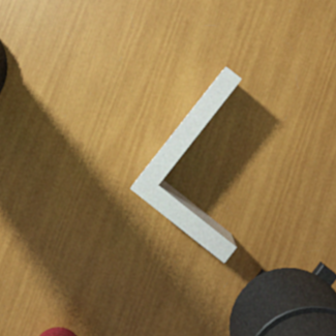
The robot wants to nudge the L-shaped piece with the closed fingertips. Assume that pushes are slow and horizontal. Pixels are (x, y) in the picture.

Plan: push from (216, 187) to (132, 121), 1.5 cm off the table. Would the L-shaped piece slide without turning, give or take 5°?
Yes.

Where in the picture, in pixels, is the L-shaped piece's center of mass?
(187, 165)

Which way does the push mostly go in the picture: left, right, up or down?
left
